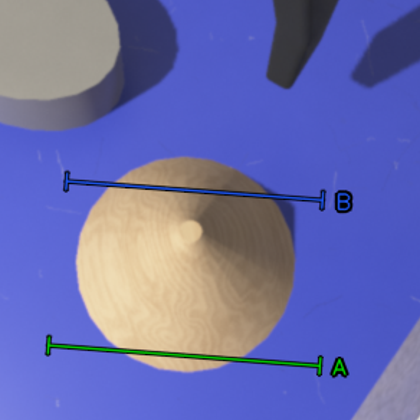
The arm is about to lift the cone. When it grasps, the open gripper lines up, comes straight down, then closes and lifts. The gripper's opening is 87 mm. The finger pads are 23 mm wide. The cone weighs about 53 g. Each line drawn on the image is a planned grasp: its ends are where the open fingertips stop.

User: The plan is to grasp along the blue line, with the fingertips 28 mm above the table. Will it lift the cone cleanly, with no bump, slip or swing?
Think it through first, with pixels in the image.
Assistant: Open fingertips: [66, 181] and [322, 200]
Way in: clear.
The fingers overlap it by 14 mm from their tips.
They meet a corner or a slope.
That's too steep for friction to hold.
Answer: No
